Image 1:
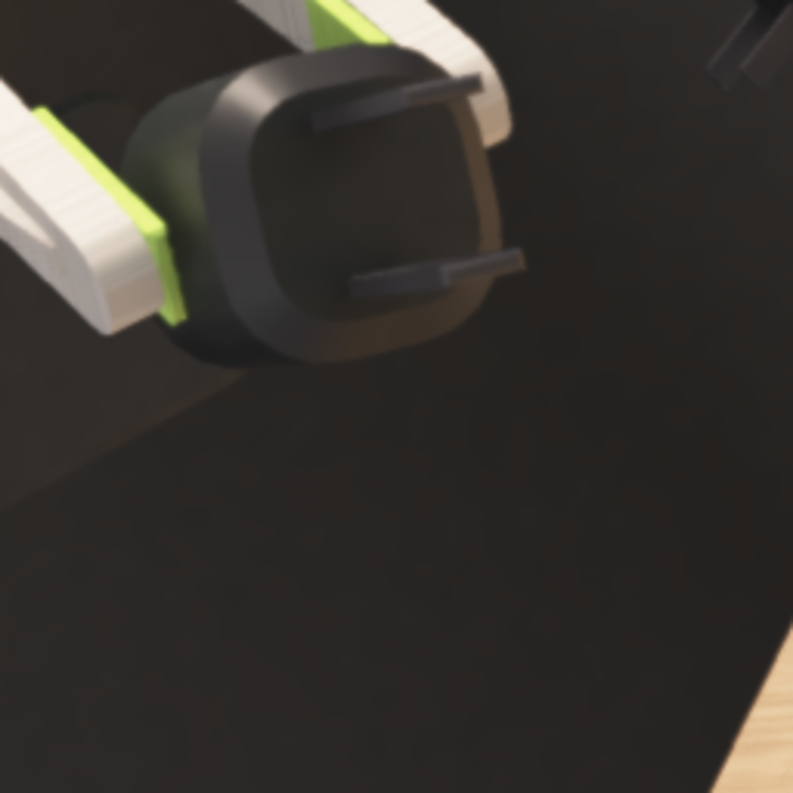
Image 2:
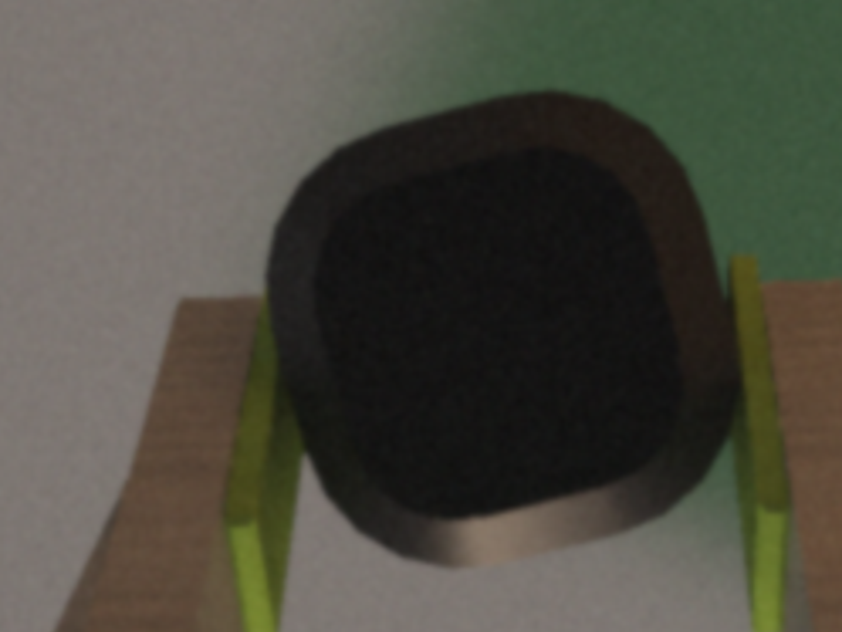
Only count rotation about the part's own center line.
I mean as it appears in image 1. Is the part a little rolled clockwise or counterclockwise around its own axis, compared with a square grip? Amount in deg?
13° clockwise

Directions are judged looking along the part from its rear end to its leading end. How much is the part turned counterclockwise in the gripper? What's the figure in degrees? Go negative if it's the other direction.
+13

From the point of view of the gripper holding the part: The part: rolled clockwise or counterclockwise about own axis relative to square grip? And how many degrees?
13° counterclockwise

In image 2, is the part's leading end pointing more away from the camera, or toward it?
Away
